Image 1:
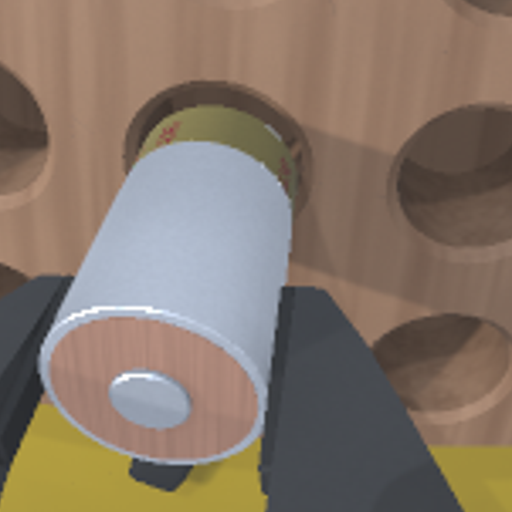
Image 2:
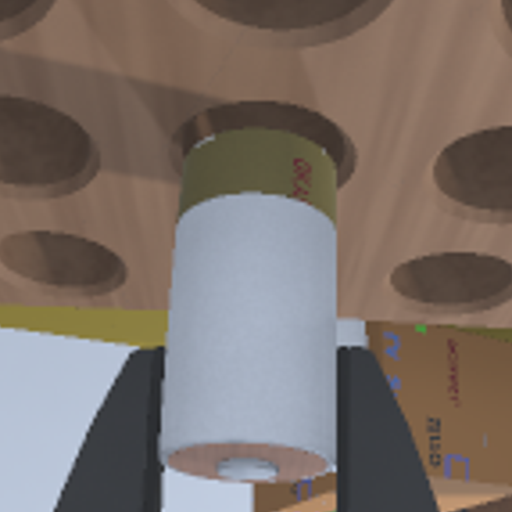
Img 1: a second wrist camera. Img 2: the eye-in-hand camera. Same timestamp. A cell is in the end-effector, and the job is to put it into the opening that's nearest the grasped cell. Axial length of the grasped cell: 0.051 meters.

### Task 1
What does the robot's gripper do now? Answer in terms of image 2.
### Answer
It's lined up and straight, so push it straight in.
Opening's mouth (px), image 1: x=217, y=167
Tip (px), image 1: x=217, y=175
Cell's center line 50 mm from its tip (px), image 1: x=151, y=395
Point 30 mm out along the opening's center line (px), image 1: x=184, y=276
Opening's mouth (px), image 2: x=262, y=159
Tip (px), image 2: x=259, y=172
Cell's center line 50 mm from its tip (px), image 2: x=247, y=465
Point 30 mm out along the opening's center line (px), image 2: x=254, y=321
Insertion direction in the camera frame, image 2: [0.01, -0.94, 0.33]
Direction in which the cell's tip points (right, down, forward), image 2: [0.00, -0.94, 0.33]
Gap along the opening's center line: 2.7 mm
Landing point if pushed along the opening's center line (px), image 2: x=260, y=159
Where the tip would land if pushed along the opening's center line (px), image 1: x=219, y=167
